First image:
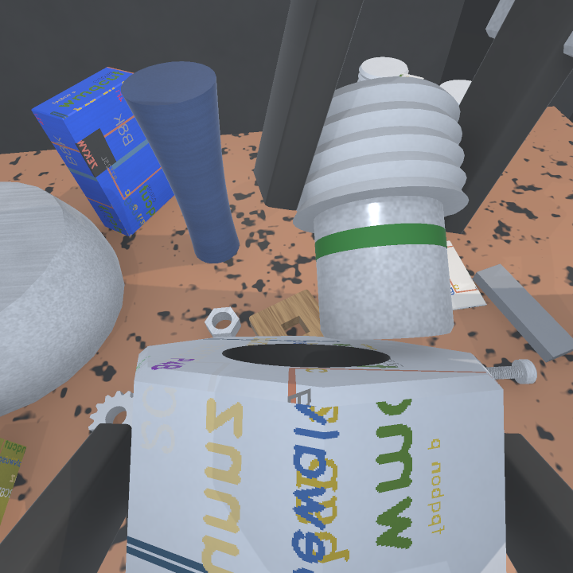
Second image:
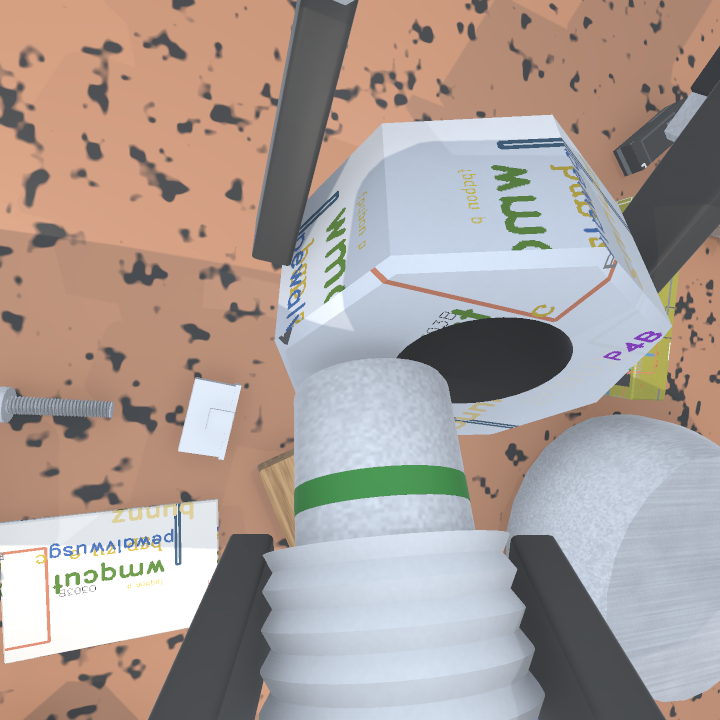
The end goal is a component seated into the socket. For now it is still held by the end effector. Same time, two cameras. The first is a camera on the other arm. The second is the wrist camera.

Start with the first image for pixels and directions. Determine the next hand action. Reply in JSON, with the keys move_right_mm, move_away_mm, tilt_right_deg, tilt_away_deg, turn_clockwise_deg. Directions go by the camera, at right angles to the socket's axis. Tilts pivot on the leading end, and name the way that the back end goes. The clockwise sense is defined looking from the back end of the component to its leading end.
{"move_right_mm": -16.3, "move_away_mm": -12.0, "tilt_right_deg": 4, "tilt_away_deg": 0, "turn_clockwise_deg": 0}
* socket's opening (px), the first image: (305, 352)
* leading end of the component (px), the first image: (384, 333)
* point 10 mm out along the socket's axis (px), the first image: (305, 301)
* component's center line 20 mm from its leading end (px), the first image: (377, 245)
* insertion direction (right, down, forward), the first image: [-0.02, 1.00, -0.06]
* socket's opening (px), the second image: (478, 367)
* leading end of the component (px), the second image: (370, 391)
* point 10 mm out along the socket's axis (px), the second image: (487, 418)
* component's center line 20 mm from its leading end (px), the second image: (381, 503)
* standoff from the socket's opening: 3 mm
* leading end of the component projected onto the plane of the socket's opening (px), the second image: (370, 375)
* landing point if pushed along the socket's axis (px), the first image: (384, 348)
